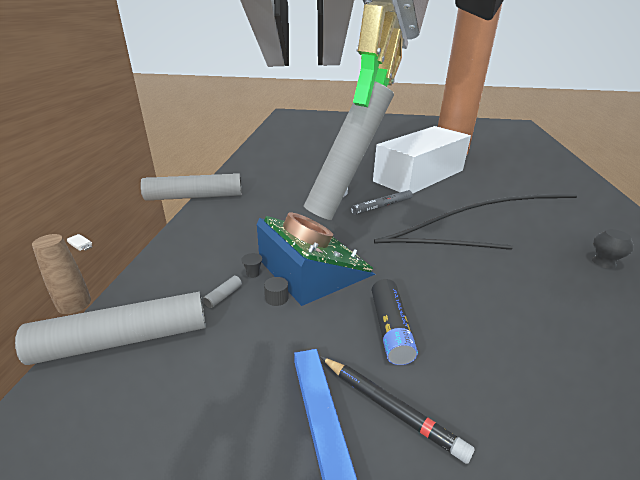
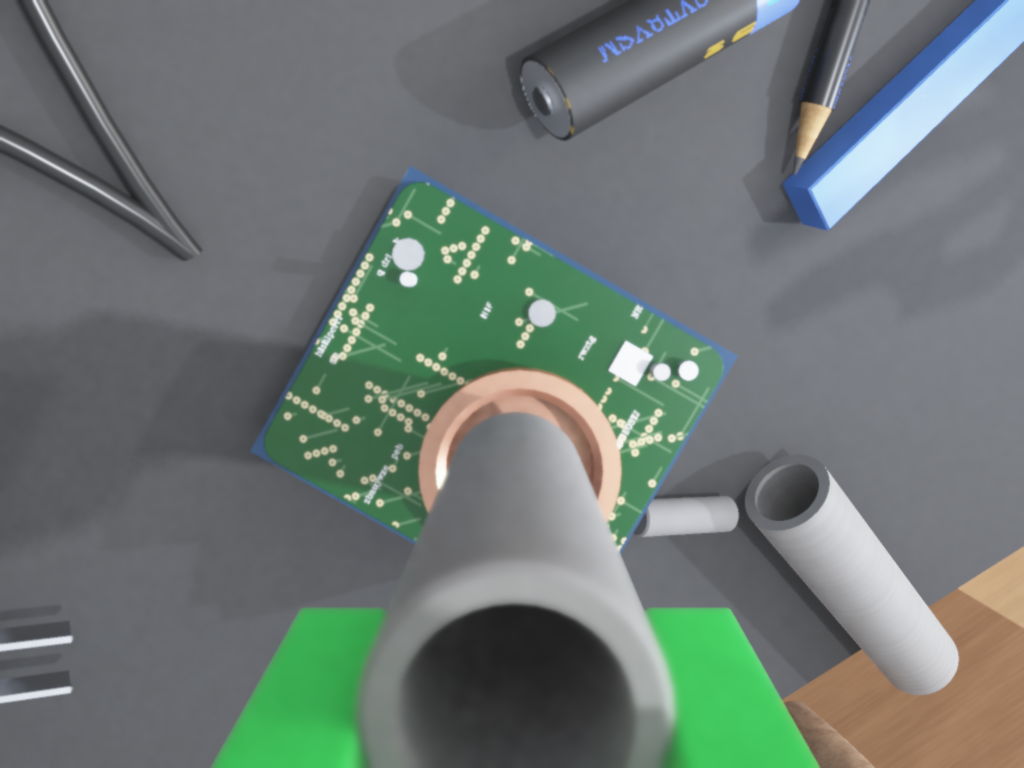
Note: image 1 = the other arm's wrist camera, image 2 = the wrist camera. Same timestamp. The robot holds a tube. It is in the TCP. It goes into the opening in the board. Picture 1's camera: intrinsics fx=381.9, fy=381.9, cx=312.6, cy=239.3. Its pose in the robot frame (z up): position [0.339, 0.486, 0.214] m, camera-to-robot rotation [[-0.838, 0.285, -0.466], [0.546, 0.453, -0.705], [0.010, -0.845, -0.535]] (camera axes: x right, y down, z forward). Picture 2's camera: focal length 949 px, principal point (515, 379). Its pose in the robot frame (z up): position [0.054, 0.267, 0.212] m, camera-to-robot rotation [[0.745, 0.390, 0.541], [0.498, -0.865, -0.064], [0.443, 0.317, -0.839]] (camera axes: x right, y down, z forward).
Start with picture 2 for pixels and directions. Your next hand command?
It's lined up and straight, so slide it straight in.

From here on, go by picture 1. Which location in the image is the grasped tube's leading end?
(317, 212)

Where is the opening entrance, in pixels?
(310, 224)

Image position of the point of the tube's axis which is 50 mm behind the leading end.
(342, 161)

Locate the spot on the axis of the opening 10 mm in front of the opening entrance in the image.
(315, 214)

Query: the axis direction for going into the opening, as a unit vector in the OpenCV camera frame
[-0.44, 0.87, 0.22]

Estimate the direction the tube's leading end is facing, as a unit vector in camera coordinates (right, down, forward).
[-0.43, 0.87, 0.22]

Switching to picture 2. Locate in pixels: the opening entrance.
(519, 471)

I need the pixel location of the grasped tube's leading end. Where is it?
(515, 477)

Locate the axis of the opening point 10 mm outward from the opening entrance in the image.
(520, 479)

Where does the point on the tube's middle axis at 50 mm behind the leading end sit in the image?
(515, 535)

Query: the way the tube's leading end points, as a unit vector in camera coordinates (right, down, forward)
[0.00, -0.08, 1.00]

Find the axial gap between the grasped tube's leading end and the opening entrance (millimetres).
11.8 mm

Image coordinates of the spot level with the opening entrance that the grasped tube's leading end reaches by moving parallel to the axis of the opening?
(515, 468)

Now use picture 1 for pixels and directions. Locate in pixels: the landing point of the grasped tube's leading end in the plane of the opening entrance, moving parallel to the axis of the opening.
(311, 224)
